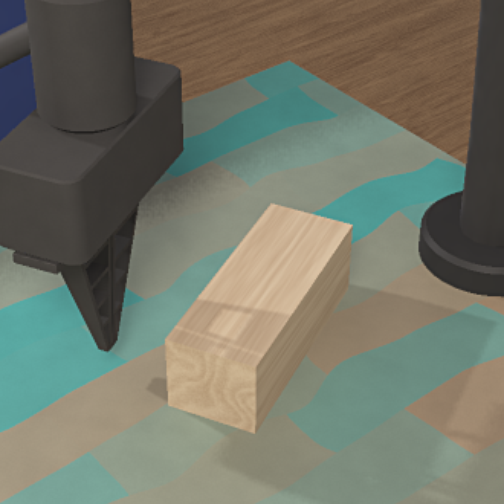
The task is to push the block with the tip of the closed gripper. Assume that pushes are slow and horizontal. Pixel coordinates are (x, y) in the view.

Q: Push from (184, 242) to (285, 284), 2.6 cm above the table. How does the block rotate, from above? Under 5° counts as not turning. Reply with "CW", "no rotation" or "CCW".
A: CW
